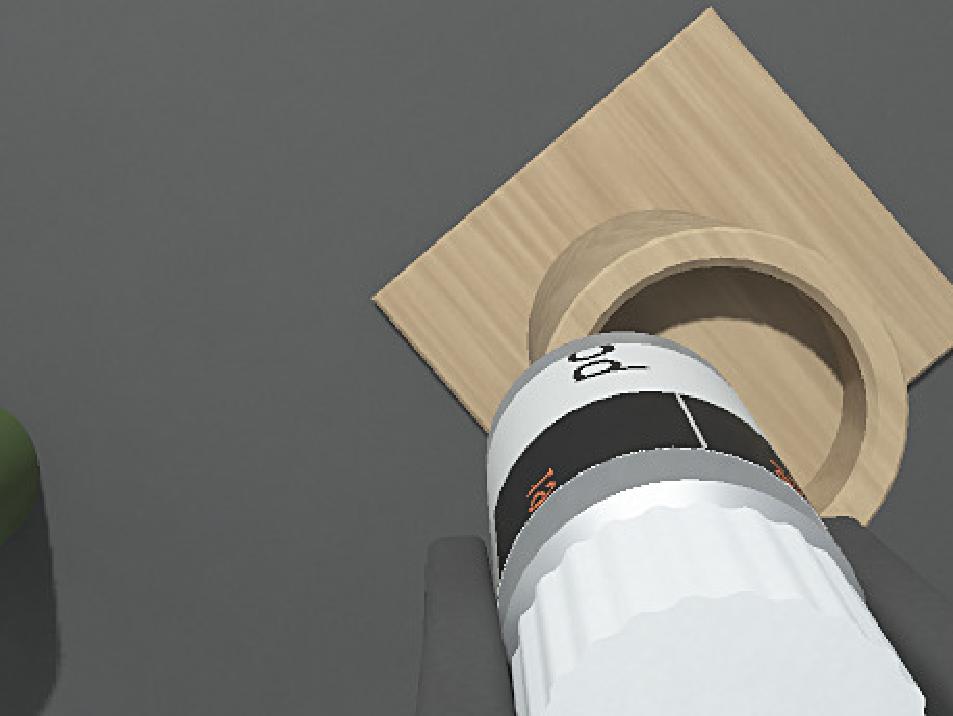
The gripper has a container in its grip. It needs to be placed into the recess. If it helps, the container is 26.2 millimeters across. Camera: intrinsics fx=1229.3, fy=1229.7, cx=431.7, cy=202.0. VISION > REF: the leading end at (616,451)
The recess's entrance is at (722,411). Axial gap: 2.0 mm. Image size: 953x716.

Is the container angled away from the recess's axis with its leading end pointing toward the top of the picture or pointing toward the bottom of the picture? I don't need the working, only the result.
Up

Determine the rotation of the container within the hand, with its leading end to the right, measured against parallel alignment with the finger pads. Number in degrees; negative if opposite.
2

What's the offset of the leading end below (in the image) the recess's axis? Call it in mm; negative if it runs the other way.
3.7

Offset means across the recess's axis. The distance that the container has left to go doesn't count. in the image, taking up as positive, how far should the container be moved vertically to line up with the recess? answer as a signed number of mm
+3.7 mm

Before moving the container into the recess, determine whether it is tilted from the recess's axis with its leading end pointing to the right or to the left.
Left

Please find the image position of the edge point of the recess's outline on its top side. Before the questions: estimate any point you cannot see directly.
(723,267)

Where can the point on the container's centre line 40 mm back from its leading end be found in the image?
(696,683)

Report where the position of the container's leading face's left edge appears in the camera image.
(505,452)

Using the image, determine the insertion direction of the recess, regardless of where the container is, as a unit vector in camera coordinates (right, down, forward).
[0.06, -0.03, 1.00]

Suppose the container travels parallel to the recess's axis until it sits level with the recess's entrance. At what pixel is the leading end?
(614,447)

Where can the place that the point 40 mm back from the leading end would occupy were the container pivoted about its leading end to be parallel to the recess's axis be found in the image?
(671,590)
